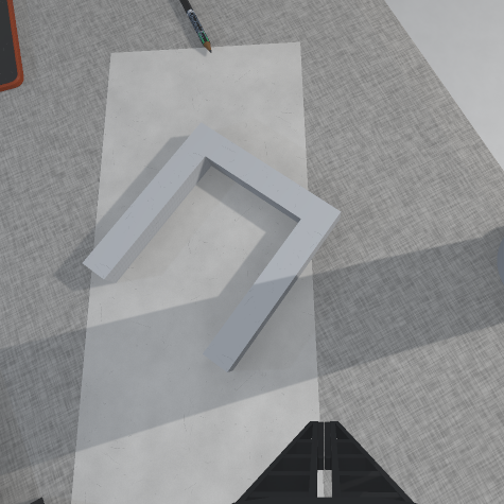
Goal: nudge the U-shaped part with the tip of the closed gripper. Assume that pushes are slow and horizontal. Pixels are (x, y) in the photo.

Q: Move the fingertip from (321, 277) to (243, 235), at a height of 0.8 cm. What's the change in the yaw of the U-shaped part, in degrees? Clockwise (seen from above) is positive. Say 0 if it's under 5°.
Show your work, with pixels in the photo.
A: In the photo, it goes mostly left.
The center of mass is at (227, 225).
The push's line passes through the center of mass.
Pushing left, through the center of mass, slides it with almost no turn.
Answer: 0
